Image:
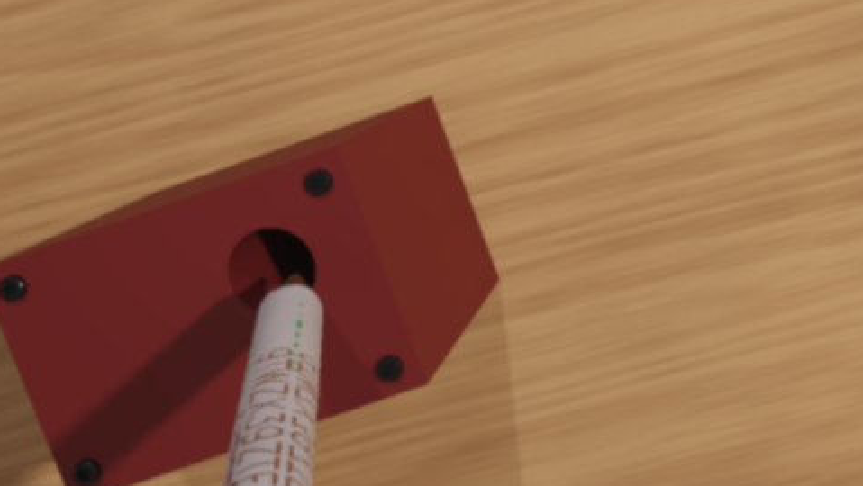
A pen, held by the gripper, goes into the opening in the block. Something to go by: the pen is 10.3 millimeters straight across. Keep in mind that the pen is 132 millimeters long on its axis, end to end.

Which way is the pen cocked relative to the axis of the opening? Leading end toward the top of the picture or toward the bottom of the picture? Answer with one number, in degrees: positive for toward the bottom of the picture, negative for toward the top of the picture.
-3
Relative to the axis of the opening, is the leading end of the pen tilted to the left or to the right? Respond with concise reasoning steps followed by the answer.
Leading end at (296, 273)
50 mm back along its center line: (281, 387)
If it were straight, that would be at (160, 378)
The difference has a component of 111.7 px to the right
At about 6.9 px/mm, that's 111.7 / 6.9 = 16.2 mm
Its back end leans asin(16.2 / 50) = 19° that way, so its leading end points to the left
So: left
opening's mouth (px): (272, 271)
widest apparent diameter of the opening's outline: 89 px
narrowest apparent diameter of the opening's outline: 86 px
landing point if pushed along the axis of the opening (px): (301, 269)
